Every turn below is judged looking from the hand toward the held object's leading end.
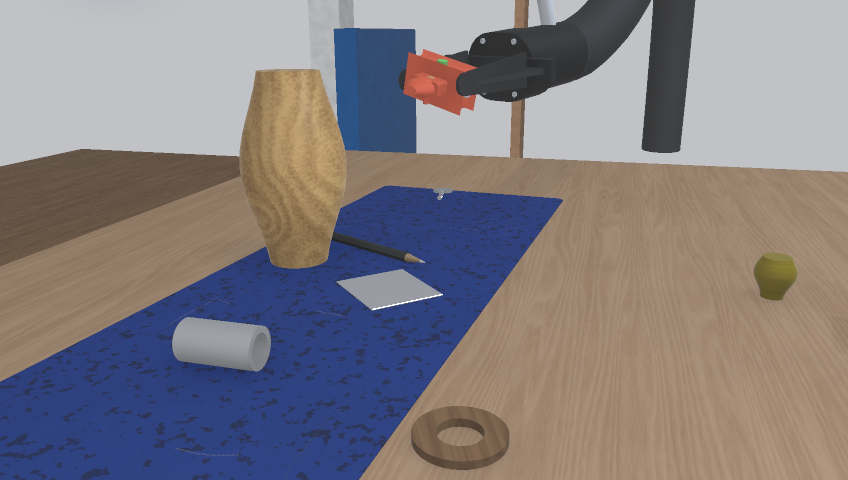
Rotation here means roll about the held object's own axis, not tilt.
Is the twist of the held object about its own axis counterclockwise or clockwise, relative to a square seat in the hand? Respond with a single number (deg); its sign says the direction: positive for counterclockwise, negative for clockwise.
15

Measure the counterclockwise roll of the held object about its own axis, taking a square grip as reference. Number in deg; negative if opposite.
15

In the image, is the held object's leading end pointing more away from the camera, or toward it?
toward
